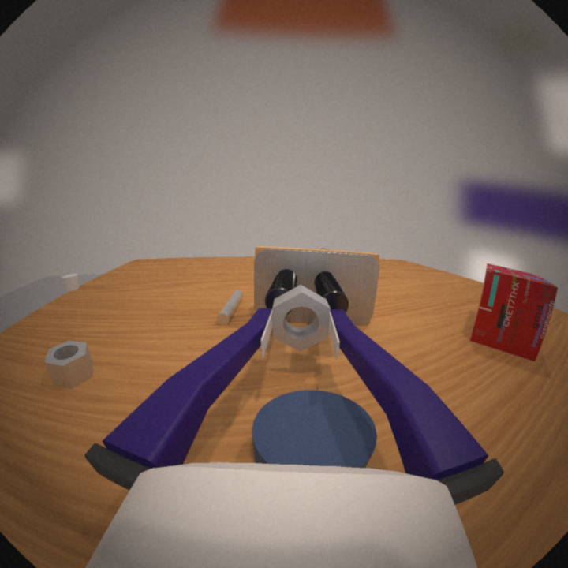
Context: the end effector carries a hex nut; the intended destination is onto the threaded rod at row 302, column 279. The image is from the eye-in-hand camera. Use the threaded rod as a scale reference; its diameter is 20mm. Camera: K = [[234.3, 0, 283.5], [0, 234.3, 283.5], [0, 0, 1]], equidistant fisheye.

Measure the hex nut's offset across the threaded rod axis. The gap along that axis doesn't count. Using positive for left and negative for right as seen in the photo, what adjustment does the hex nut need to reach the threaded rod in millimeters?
+14 mm
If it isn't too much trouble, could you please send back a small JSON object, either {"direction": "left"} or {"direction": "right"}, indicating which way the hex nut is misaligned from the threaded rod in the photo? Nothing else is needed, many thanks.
{"direction": "right"}
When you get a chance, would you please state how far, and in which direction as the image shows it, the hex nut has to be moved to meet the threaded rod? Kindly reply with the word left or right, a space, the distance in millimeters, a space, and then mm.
left 14 mm
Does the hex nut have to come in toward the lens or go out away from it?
in
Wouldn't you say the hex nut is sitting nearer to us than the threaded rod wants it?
No
